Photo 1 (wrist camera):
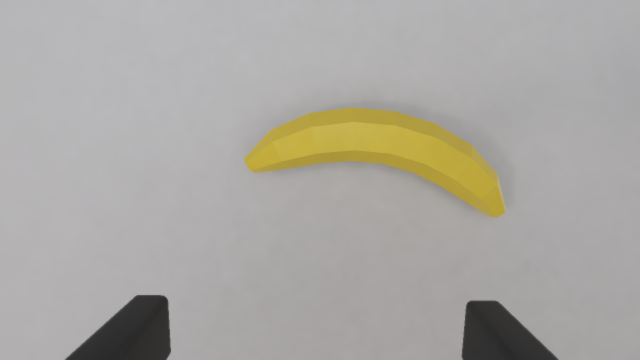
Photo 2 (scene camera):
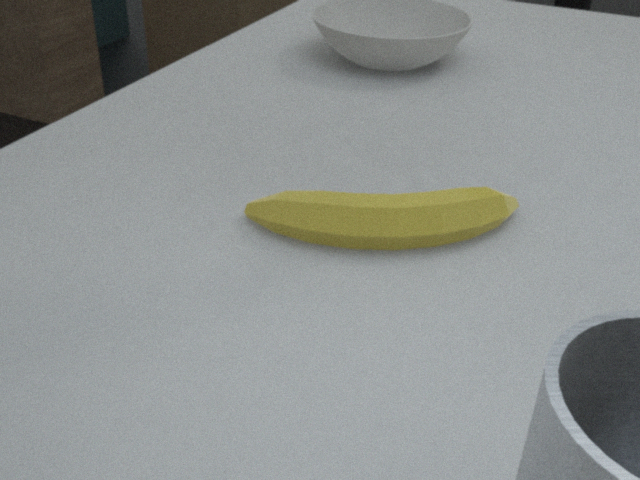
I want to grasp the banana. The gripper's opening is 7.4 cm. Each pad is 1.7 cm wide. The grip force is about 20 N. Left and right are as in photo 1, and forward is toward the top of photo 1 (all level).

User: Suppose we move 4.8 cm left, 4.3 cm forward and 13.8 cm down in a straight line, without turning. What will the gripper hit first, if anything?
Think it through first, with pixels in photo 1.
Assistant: Path of the gripper's tip: [316, 328] to [234, 128]
Height above the table: 14.6 cm to 0.7 cm
After 13.3 cm, a finger hits the banana at [326, 129].
Answer: The banana
